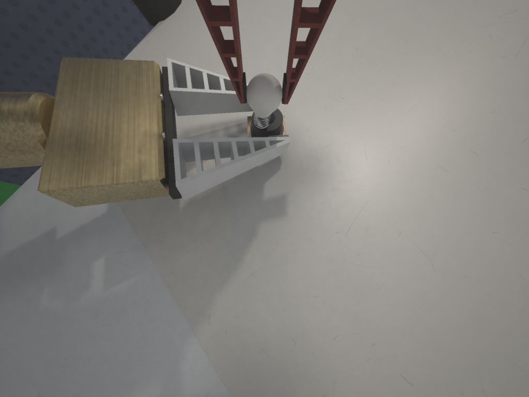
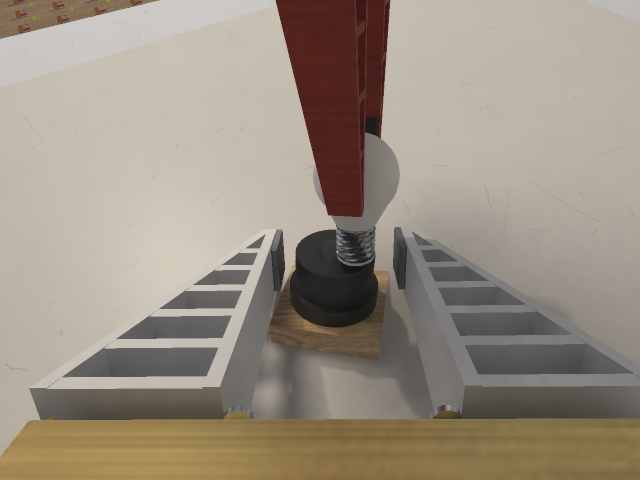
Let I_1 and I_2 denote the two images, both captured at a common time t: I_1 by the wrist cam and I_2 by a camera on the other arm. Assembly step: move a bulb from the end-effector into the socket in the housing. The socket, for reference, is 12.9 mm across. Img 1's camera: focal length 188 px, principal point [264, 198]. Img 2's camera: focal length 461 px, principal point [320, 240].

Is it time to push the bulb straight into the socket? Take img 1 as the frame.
Not yet. Tilt the bulb's rear end 4° left and 4° closer to the camera, pivoting on its leading end. Move the bulb 5 mm right and 7 mm farther from the camera. Then slide it straight in.
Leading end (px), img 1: [261, 123]
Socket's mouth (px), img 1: [267, 117]
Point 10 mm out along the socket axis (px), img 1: [267, 108]
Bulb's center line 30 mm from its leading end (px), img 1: [264, 90]
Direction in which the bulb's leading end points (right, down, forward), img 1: [-0.09, 0.33, 0.94]
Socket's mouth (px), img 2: [335, 251]
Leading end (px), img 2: [355, 256]
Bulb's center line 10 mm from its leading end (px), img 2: [355, 227]
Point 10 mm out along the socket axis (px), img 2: [336, 224]
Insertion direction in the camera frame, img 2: [-0.02, 0.82, 0.57]
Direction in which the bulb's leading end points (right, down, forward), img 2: [0.03, 0.87, 0.49]
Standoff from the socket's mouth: 3 mm
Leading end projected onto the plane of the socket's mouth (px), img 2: [355, 263]
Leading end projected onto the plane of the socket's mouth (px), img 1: [261, 125]
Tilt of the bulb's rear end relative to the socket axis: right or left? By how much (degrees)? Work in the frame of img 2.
Left, 3°
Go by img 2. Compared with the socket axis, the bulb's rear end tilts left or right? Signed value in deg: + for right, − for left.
-3
